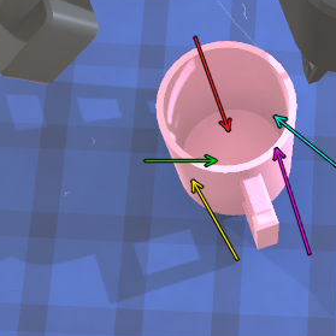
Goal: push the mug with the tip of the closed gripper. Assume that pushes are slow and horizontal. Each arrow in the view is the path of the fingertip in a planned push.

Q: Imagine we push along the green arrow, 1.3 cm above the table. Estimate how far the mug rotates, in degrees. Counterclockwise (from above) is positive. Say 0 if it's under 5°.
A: 0
